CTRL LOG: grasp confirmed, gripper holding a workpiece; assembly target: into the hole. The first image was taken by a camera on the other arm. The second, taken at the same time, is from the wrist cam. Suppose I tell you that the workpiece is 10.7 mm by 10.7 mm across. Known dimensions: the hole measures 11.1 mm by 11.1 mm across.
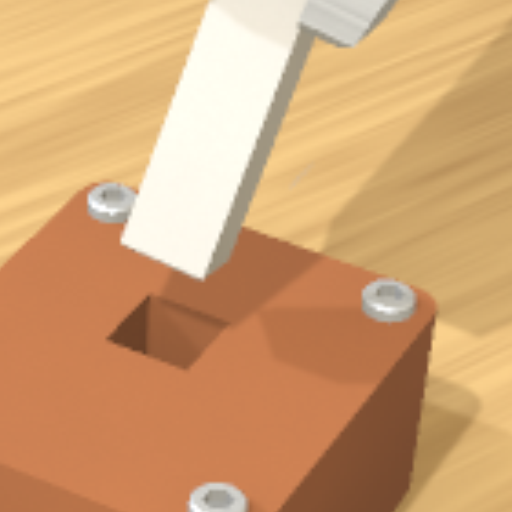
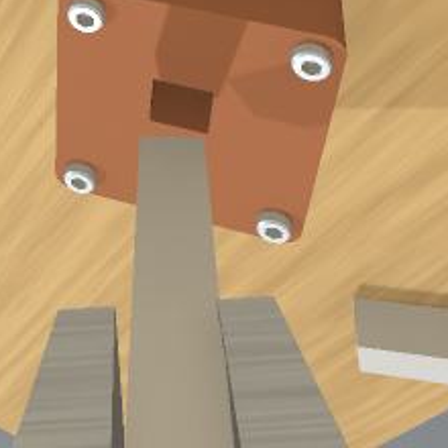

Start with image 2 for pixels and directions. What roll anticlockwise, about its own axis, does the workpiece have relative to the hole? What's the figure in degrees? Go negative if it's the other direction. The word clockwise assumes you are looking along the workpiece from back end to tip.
7
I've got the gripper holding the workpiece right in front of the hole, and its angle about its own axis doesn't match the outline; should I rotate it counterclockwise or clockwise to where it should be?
Rotate it 7° clockwise.
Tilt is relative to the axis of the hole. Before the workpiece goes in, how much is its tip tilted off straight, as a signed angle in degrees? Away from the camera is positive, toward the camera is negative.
+23°
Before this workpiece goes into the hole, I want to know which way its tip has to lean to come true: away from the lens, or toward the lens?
Toward the lens
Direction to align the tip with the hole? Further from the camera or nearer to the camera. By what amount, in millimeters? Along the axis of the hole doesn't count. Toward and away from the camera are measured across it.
further, 0.1 mm
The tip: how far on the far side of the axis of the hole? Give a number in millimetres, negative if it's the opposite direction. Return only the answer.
-0.1
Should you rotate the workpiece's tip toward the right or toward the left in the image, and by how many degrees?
Toward the right, 6°
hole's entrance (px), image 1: [167, 331]
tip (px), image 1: [173, 254]
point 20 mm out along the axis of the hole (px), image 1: [177, 193]
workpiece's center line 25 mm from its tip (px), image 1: [248, 57]
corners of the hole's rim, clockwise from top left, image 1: [149, 292], [230, 322], [186, 370], [105, 339]
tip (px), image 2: [171, 166]
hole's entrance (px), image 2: [180, 106]
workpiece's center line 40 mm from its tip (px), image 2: [177, 411]
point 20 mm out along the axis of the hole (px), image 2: [163, 221]
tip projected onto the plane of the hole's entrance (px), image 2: [180, 106]
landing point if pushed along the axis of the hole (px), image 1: [168, 330]
